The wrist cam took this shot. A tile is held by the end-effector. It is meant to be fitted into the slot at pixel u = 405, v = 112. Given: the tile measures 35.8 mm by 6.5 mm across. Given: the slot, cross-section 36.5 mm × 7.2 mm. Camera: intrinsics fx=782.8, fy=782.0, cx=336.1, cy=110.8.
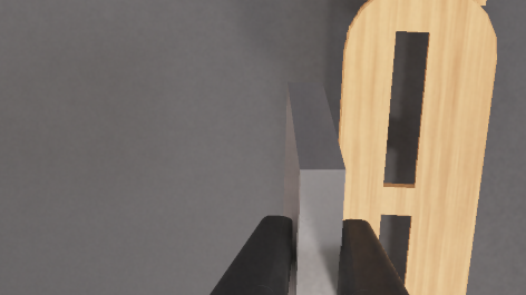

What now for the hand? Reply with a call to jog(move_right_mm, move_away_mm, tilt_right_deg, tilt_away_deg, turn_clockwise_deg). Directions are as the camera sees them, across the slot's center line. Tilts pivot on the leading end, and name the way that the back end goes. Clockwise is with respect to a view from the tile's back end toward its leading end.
jog(22.0, -1.4, -6, 0, 0)
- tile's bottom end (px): (301, 170)
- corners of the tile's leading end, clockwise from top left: (287, 81), (322, 82), (314, 250), (282, 251)
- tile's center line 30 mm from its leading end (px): (313, 251)
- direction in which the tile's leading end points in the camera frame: [-0.10, -0.36, 0.93]
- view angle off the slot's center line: 21.8°
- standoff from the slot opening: 23.1 mm
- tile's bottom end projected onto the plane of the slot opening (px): (305, 124)
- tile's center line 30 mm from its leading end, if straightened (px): (293, 252)
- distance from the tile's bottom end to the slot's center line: 22.0 mm
